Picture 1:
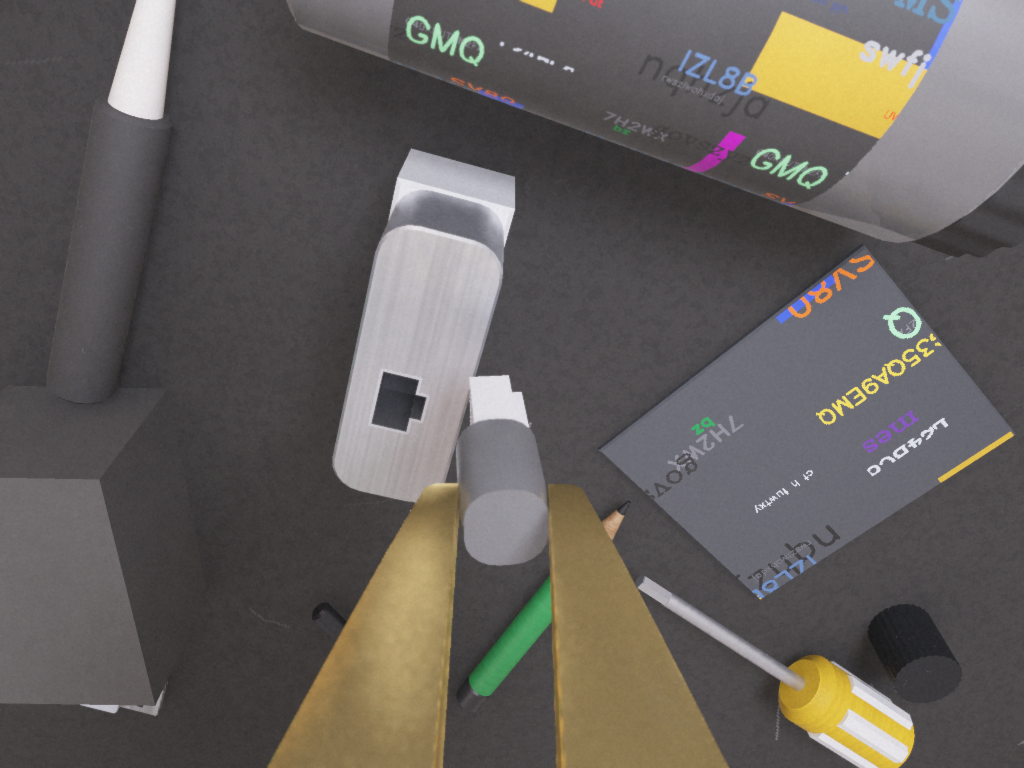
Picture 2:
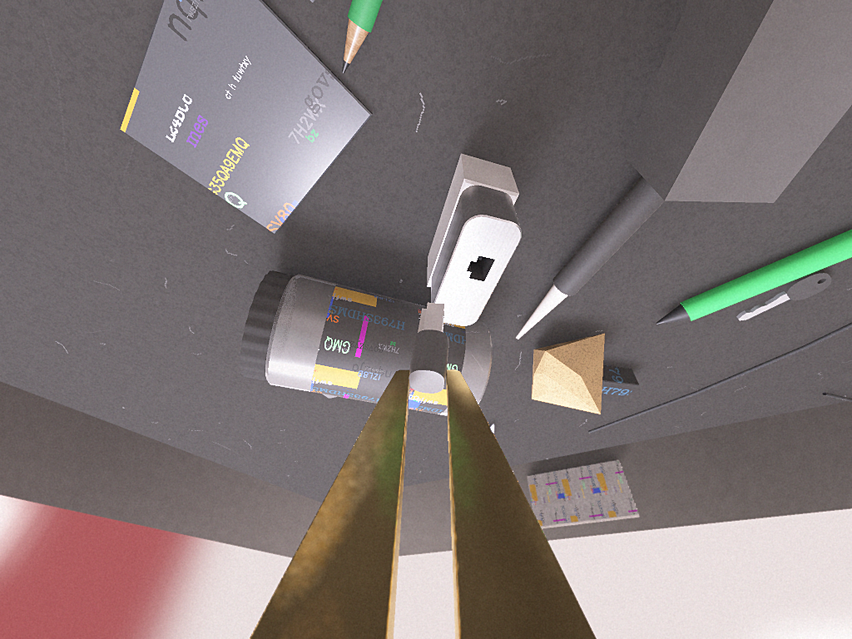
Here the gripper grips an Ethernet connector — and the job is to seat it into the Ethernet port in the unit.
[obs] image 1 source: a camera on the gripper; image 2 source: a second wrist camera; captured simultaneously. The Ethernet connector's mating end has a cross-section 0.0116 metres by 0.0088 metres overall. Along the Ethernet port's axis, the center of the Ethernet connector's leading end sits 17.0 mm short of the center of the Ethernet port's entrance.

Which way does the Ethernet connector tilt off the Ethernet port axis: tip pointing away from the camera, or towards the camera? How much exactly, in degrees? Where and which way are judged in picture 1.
0°

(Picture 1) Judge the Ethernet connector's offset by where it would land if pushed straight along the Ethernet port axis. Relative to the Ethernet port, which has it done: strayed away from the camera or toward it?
toward

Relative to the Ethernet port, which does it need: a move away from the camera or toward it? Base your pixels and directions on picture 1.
away

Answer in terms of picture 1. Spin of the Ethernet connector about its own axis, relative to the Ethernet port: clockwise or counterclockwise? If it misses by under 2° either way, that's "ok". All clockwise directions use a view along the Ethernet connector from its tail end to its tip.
Counterclockwise

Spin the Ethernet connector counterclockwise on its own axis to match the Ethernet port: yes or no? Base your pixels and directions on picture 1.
No

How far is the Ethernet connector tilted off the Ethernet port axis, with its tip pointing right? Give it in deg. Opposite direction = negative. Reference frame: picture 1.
-6

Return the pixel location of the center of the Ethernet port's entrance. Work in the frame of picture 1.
[394, 402]

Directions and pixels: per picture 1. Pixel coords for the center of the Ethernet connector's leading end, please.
[489, 405]

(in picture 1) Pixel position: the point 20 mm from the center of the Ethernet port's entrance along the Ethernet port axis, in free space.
[380, 458]

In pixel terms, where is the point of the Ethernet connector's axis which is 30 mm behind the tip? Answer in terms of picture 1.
[504, 514]

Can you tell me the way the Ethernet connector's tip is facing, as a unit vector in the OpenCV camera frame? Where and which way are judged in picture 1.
[-0.09, -0.48, 0.87]

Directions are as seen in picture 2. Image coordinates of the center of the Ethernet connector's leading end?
[435, 313]

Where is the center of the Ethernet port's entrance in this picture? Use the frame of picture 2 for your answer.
[481, 268]

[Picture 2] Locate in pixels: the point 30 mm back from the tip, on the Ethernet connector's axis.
[427, 374]

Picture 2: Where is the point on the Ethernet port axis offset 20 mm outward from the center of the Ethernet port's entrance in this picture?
[486, 302]

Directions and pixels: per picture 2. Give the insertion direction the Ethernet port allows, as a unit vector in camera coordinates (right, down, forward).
[0.01, -0.74, 0.67]

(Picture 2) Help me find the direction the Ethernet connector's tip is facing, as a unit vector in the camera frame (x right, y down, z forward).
[0.10, -0.72, 0.69]

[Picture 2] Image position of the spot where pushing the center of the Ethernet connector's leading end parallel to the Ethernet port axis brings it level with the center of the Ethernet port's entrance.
[435, 285]

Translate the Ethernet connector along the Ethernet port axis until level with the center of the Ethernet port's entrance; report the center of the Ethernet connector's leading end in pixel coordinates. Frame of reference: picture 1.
[491, 360]

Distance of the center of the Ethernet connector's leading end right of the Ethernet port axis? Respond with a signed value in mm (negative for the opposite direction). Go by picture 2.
-19.7

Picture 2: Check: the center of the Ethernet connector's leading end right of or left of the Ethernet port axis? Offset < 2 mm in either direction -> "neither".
Left
